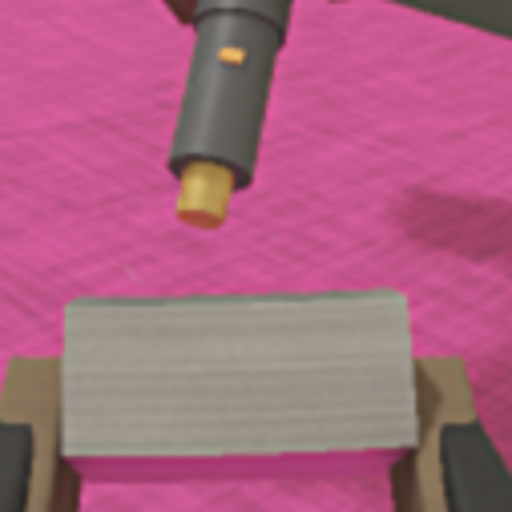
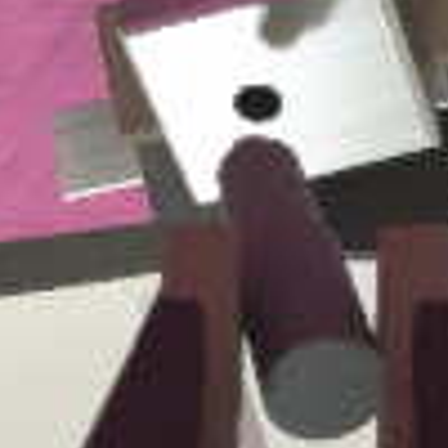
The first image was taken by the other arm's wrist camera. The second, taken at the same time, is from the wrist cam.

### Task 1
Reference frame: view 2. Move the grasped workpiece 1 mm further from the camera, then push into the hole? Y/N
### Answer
No. Tilt the grasped workpiece's rear end 9.6° to the left and 9.7° further from the camera, pivoting on its tip. Then make that move, and slide it straight in.
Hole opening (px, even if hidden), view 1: [201, 322]
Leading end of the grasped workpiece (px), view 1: [199, 219]
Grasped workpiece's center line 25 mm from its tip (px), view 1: [240, 29]
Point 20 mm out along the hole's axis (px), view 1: [196, 148]
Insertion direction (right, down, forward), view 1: [0.04, 0.87, -0.49]
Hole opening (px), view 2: [257, 103]
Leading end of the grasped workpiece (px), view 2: [251, 152]
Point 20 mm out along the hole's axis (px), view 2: [251, 202]
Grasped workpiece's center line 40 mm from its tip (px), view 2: [311, 345]
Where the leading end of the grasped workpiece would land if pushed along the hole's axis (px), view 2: [255, 94]
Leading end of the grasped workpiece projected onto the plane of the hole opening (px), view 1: [202, 324]
